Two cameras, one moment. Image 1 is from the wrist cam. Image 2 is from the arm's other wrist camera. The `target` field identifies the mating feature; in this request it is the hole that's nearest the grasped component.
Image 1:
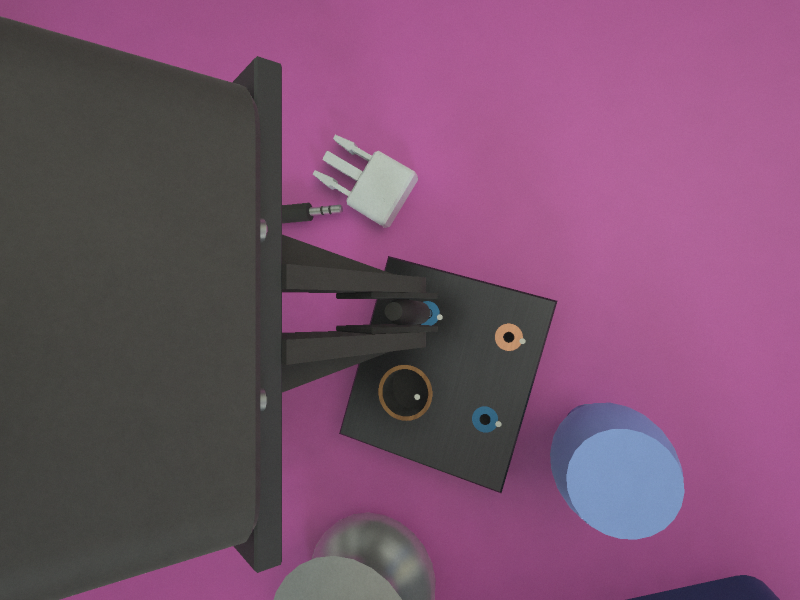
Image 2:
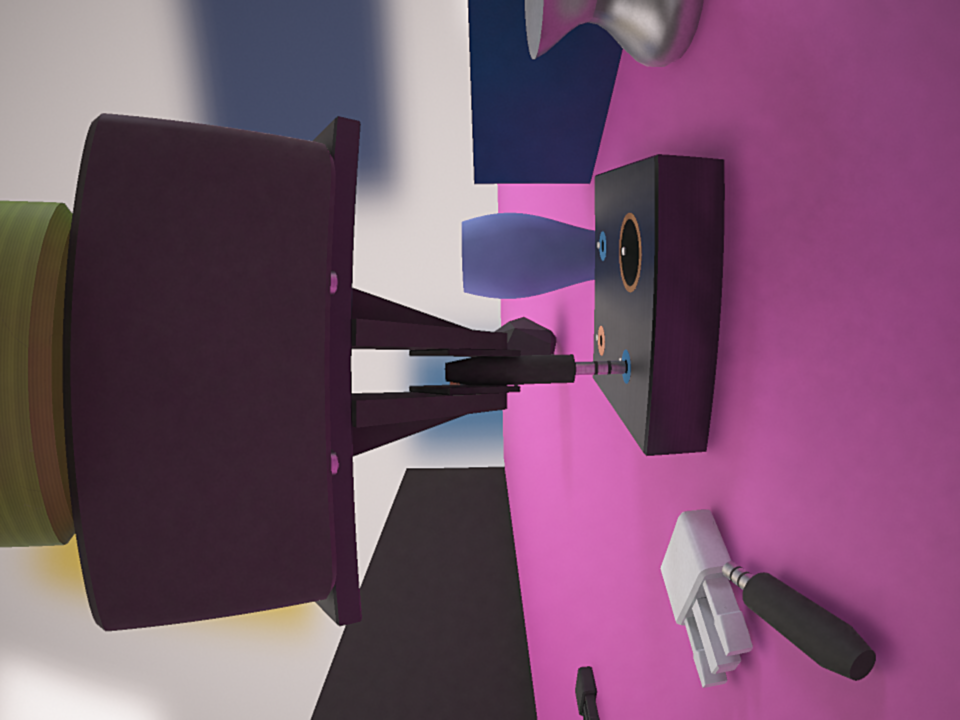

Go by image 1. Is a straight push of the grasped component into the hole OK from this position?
Yes. It's lined up and straight, so slide it straight in.
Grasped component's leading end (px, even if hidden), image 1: (427, 313)
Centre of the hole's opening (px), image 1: (427, 313)
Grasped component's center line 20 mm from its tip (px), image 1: (415, 312)
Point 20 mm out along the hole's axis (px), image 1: (415, 312)
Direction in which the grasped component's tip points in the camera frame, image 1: [0.23, 0.03, 0.97]
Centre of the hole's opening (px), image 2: (626, 366)
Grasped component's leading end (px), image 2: (625, 367)
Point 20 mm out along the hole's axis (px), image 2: (550, 368)
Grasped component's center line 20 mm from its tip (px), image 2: (550, 369)
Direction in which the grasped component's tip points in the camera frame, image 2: [1.00, -0.03, 0.00]
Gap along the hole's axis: 0.2 mm
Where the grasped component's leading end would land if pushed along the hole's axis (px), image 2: (626, 367)
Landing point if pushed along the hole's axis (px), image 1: (427, 313)

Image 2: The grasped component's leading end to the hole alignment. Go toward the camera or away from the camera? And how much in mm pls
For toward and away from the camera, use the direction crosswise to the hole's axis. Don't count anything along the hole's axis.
Away, 0.1 mm
